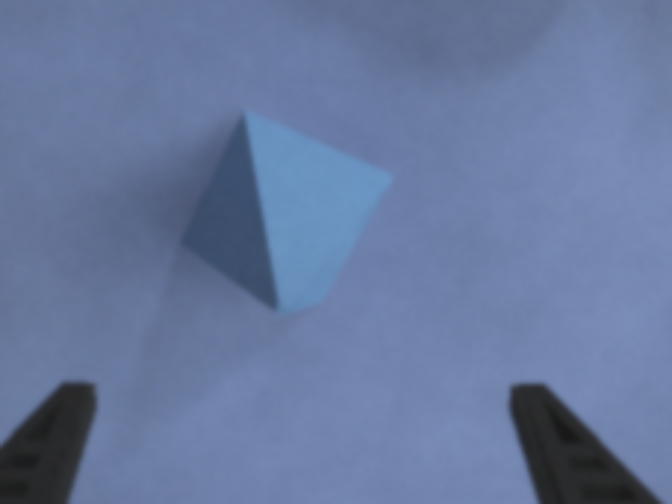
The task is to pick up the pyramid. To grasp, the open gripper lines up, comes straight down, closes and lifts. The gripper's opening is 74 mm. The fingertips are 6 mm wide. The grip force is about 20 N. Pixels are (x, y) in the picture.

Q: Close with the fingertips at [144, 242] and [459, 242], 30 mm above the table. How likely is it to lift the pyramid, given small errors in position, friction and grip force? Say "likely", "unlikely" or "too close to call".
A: too close to call
